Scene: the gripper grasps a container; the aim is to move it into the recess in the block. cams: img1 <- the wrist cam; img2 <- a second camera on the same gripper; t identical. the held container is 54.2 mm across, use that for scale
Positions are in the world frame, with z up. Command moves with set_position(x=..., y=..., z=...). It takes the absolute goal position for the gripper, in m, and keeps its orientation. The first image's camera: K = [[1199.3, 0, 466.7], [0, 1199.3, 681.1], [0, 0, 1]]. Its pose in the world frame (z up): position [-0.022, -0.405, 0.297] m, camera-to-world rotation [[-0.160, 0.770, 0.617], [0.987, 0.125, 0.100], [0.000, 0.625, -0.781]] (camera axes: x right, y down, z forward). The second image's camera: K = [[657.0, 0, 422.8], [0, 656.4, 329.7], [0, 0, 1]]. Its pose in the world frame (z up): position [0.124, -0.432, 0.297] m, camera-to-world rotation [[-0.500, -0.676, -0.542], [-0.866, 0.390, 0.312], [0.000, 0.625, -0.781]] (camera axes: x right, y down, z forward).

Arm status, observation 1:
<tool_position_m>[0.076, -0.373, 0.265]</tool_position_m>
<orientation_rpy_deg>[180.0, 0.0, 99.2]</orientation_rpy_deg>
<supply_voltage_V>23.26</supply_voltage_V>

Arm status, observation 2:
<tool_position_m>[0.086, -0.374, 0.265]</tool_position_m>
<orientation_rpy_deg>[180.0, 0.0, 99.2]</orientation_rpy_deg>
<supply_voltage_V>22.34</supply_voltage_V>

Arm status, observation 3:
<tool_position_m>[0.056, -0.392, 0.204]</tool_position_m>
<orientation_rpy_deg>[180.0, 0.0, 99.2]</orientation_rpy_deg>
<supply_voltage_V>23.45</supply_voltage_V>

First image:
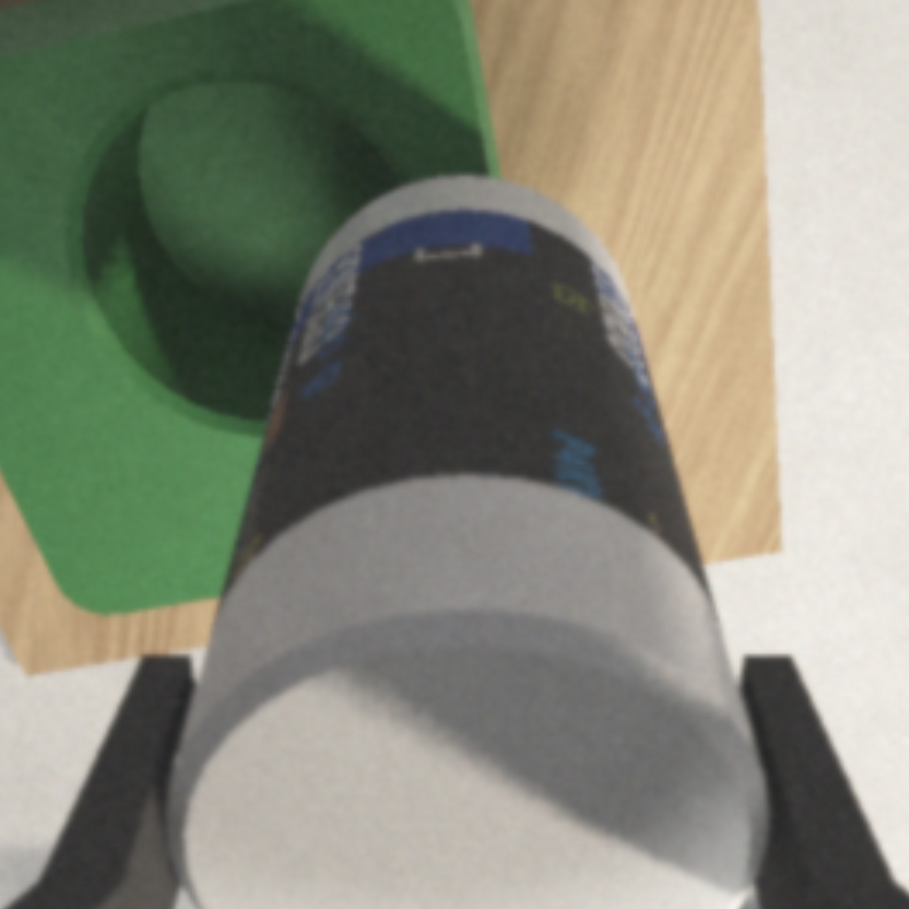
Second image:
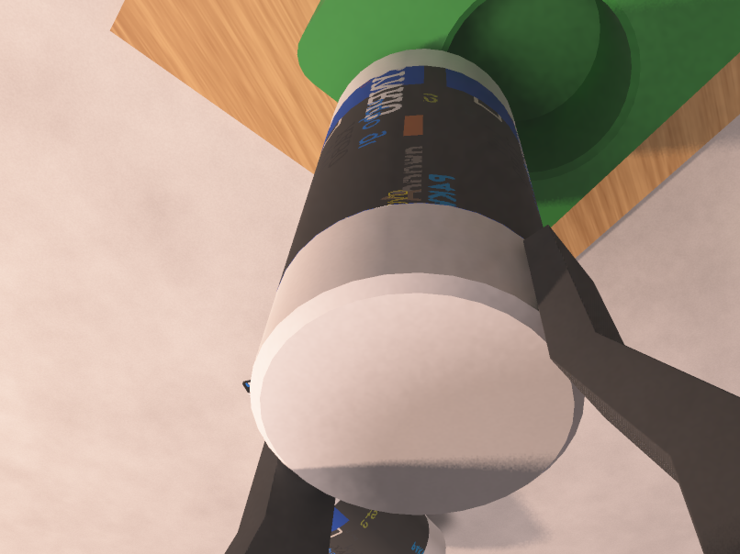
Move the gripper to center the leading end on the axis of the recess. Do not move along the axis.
set_position(x=0.052, y=-0.427, z=0.204)

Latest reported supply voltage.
23.45 V

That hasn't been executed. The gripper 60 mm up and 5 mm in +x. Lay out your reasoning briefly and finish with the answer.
Now at [0.056, -0.392, 0.204]
Move by [0.005, 0.000, 0.060]
x: 0.056 + 0.005 = 0.061
y: -0.392 + 0.000 = -0.392
z: 0.204 + 0.060 = 0.264
Answer: set_position(x=0.061, y=-0.392, z=0.264)
